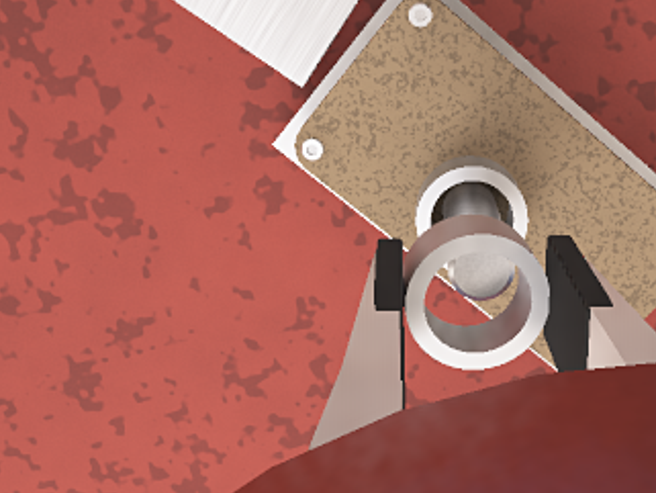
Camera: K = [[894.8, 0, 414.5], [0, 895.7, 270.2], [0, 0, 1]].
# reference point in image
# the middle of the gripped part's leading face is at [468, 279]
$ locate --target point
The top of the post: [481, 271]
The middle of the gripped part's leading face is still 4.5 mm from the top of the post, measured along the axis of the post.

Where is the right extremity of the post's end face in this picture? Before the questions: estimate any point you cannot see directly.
[509, 266]
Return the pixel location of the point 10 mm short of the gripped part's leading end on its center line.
[475, 297]
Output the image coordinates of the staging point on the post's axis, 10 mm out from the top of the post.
[485, 288]
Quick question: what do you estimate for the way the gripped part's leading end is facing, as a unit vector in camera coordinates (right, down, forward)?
[-0.09, -0.35, 0.93]
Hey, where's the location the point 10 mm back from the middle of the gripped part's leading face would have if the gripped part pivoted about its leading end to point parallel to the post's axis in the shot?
[471, 296]
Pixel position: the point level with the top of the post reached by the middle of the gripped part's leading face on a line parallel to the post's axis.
[467, 272]
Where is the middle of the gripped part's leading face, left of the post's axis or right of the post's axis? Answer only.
left
